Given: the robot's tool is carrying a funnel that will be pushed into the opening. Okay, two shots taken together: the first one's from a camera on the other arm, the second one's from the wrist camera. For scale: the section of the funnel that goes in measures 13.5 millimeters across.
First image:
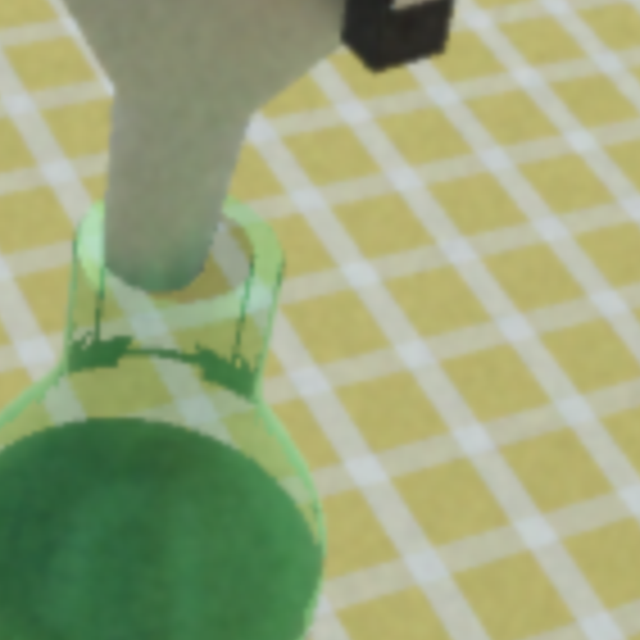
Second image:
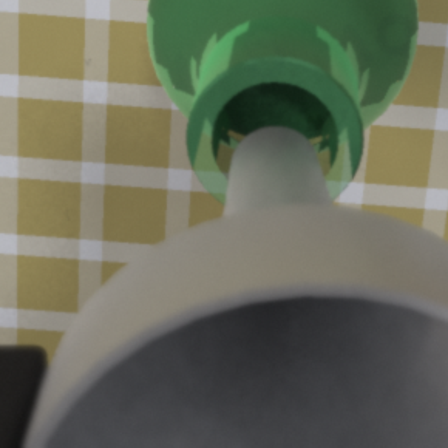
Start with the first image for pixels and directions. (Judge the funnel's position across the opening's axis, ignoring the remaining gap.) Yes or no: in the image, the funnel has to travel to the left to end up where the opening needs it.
No

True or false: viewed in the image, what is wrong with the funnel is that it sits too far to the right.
False

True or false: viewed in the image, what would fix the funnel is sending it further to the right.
True

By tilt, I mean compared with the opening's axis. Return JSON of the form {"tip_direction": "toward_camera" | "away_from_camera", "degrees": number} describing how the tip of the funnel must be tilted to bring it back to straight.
{"tip_direction": "toward_camera", "degrees": 3}

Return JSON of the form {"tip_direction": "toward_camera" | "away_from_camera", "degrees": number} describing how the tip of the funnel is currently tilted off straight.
{"tip_direction": "away_from_camera", "degrees": 3}

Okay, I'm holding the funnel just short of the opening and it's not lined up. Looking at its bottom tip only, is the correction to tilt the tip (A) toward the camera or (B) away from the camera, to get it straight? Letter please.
A

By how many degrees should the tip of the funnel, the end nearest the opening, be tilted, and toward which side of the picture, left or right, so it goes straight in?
2° to the right

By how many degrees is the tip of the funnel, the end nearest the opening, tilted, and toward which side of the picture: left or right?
2° to the left

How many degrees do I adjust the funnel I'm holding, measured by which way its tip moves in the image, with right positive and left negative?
2°

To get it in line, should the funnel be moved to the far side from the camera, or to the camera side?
To the far side from the camera, 1.7 mm.

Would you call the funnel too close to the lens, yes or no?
Yes

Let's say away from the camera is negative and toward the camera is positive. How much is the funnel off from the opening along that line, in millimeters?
+1.7 mm
